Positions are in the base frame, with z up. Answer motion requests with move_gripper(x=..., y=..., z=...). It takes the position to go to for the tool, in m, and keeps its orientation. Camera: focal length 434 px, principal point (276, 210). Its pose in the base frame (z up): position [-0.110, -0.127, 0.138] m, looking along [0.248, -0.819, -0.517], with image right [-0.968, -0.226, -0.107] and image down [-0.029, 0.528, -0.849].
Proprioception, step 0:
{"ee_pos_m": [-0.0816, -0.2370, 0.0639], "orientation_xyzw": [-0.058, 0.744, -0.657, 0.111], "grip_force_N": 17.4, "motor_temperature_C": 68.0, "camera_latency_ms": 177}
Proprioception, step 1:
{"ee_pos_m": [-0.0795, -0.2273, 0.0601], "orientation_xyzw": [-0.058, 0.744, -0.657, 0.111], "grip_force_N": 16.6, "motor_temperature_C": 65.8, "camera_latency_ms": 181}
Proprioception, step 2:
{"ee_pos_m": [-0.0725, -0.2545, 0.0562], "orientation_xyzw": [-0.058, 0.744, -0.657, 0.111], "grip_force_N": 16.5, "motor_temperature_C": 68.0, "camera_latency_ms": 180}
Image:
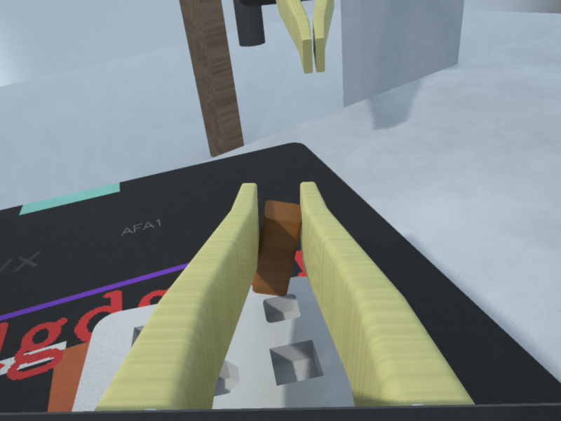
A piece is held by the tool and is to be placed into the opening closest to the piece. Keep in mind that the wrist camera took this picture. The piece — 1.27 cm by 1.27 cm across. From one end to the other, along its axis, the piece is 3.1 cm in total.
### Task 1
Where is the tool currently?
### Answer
[-0.0725, -0.2545, 0.0562]
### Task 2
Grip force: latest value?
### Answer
16.5 N
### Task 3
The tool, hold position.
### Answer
move_gripper(x=-0.0725, y=-0.2545, z=0.0562)
